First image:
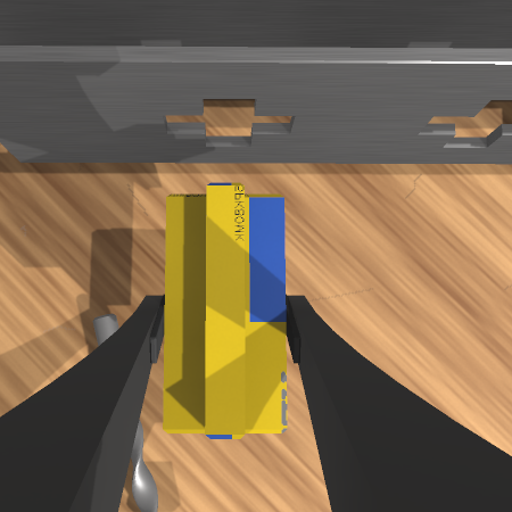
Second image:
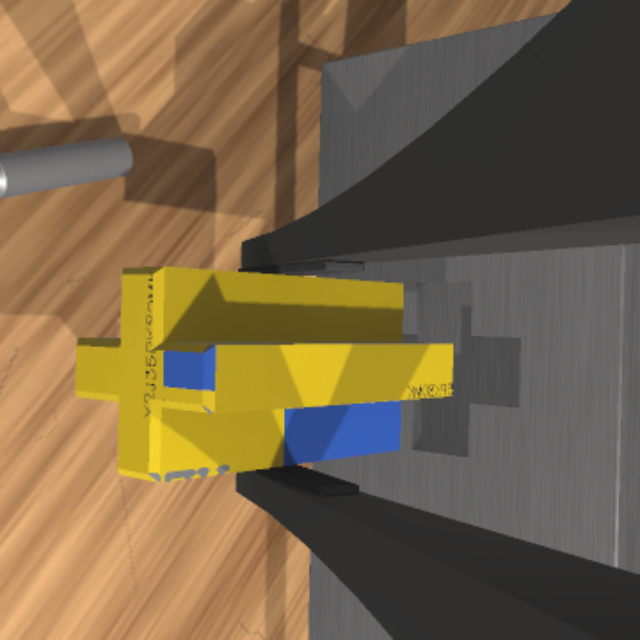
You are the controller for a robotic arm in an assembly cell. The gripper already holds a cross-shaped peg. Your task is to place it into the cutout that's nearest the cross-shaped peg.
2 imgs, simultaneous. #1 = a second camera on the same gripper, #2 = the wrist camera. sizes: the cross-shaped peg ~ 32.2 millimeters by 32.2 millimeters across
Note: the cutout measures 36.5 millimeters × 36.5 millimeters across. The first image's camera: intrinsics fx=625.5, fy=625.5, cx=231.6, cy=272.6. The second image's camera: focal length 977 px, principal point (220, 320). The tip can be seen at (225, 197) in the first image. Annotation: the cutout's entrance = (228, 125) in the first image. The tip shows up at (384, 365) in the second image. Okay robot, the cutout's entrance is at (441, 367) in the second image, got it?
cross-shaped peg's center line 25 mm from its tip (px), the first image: (225, 286)
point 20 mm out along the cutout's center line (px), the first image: (228, 193)
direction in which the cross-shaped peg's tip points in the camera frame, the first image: [0.00, -0.99, 0.14]
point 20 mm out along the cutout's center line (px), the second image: (385, 369)
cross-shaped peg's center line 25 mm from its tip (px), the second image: (302, 367)
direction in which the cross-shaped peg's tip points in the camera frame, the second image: [0.71, 0.02, 0.71]
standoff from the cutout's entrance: 21.4 mm
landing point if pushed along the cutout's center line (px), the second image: (444, 363)
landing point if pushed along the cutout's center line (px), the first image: (225, 124)

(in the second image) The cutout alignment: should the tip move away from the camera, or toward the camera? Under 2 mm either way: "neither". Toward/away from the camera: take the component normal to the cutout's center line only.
neither

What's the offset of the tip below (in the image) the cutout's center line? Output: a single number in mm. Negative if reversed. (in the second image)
-0.9

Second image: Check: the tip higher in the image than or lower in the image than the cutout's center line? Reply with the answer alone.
higher
